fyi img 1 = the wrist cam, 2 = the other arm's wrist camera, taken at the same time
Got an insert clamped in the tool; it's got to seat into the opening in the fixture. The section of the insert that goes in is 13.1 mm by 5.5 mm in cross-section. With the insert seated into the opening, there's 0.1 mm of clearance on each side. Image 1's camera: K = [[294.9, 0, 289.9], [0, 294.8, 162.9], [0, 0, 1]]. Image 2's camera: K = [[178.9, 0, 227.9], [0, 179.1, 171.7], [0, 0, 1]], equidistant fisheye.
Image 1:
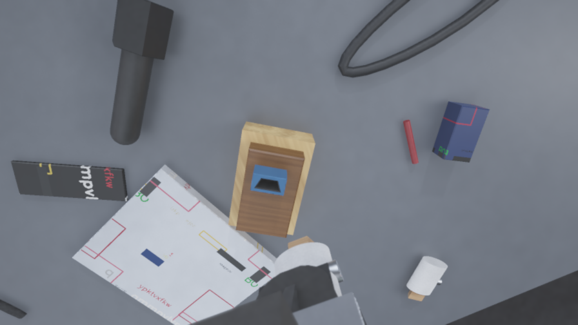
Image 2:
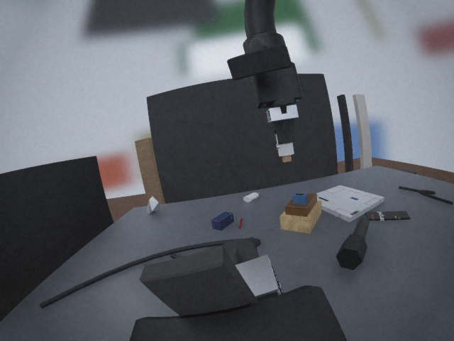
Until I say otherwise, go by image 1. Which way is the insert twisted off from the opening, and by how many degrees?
Counterclockwise, 34°
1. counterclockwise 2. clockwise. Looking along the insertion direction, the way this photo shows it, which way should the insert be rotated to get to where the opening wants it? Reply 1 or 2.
2
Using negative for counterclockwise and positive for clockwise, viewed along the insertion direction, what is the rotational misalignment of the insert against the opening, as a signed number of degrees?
-34°
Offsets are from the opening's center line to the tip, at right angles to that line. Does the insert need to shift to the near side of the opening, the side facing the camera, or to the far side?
near
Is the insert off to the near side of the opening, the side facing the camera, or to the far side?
far
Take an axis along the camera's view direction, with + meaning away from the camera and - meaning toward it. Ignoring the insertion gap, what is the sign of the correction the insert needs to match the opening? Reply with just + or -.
-
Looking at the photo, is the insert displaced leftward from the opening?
No
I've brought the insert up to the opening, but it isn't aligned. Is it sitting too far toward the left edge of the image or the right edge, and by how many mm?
The right edge, 15 mm
